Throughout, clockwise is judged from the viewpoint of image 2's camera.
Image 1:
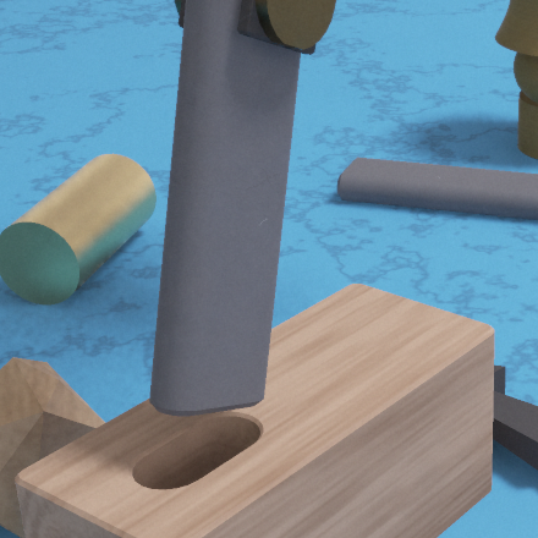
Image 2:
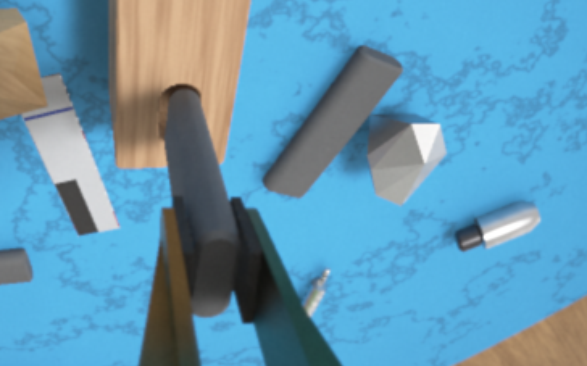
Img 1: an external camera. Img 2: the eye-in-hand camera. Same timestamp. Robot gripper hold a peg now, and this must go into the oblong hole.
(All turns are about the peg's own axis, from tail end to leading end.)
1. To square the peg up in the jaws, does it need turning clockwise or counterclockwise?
counterclockwise

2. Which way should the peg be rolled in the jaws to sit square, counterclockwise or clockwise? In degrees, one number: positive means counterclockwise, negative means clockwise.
+4
